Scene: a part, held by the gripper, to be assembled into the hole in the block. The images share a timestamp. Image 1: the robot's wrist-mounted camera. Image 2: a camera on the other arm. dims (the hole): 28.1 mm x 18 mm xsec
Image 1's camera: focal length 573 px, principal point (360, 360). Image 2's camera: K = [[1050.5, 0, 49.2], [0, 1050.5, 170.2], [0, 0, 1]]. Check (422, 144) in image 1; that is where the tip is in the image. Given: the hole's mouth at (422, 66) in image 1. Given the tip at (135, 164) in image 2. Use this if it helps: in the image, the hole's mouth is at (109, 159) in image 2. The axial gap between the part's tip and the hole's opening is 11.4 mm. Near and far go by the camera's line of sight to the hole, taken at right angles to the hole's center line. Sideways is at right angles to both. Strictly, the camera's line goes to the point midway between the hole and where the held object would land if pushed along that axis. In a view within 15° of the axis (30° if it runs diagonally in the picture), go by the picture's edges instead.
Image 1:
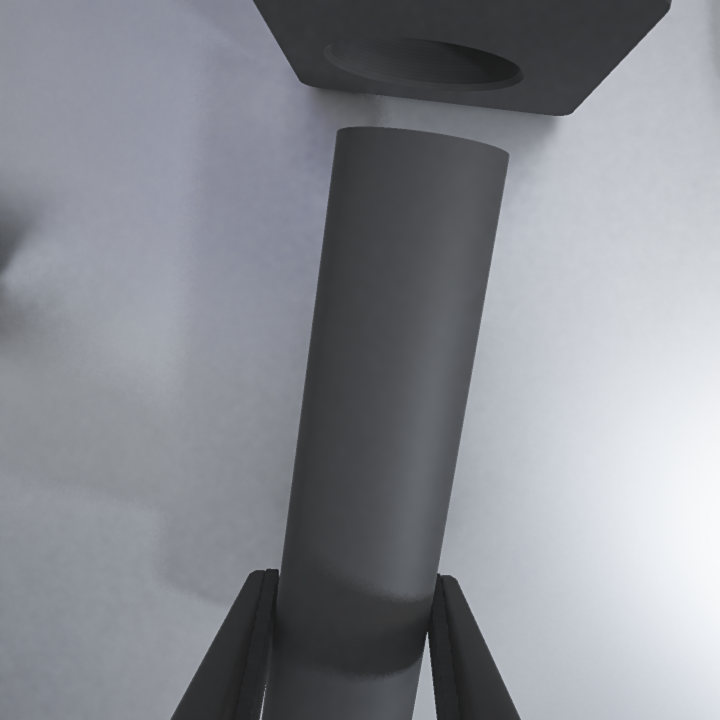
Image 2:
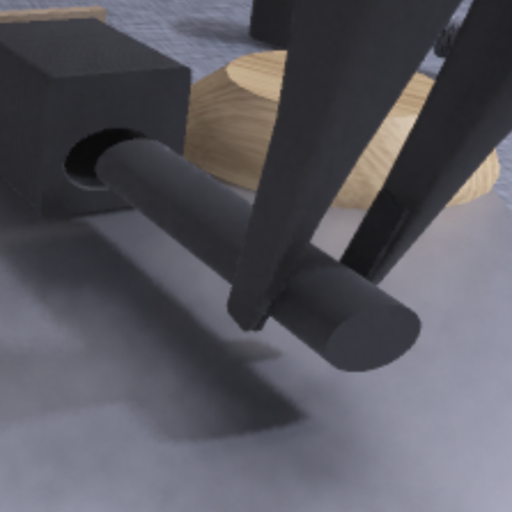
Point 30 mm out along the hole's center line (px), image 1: (392, 270)
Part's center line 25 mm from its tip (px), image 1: (397, 314)
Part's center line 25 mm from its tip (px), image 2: (182, 199)
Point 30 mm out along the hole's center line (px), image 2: (162, 199)
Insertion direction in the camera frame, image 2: [-0.43, -0.37, 0.83]
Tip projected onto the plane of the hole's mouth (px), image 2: (115, 150)
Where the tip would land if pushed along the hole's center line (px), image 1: (435, 61)
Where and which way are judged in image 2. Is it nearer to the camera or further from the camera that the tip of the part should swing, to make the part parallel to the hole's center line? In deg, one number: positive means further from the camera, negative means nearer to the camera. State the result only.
0
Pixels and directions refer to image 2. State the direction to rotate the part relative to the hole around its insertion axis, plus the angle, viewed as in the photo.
counterclockwise, 5°
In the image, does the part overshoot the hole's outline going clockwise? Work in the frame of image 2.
Yes.
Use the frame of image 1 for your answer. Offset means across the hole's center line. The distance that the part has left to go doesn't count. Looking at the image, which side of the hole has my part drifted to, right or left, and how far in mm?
Right, 1.8 mm
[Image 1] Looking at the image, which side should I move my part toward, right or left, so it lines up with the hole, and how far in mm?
Left, 1.8 mm
